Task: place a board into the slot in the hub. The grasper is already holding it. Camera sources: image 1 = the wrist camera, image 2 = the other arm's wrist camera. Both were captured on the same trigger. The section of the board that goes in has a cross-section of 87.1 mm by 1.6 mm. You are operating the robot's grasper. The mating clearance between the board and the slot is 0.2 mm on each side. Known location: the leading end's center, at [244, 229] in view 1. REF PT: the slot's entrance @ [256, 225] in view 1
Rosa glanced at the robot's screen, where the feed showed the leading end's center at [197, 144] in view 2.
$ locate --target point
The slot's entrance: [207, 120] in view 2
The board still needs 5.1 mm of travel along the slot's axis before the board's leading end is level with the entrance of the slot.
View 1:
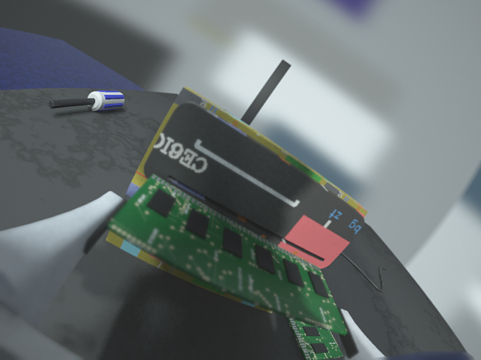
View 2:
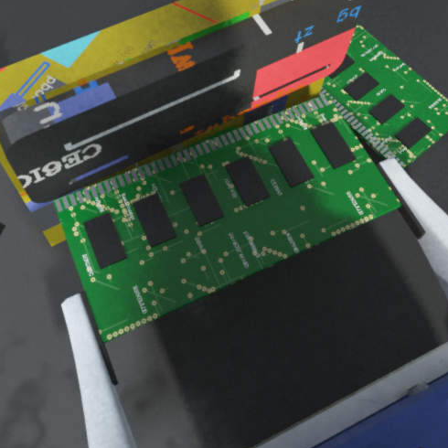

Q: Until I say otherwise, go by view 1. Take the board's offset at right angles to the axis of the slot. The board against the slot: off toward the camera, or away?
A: toward the camera
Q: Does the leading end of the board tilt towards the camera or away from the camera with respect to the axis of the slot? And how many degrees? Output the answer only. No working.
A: 2.7° away
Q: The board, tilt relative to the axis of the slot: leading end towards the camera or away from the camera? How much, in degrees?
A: 2.7° away
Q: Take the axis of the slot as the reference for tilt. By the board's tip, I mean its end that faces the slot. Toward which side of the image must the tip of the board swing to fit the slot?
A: Left
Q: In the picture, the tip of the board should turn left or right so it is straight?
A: left
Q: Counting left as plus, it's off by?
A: 5 mm
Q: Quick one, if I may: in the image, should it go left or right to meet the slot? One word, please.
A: right
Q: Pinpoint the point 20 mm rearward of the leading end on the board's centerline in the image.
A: [246, 257]
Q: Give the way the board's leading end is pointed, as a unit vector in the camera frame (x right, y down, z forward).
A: [-0.03, -0.33, 0.94]
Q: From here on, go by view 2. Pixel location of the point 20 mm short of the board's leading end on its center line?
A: [227, 202]
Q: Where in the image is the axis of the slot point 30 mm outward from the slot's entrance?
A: [259, 203]
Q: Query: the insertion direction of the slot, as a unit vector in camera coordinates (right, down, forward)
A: [-0.48, -0.76, 0.43]
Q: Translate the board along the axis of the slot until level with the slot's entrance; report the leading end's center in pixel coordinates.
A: [189, 131]
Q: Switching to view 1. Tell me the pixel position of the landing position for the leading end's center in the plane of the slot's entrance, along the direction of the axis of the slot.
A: [243, 222]
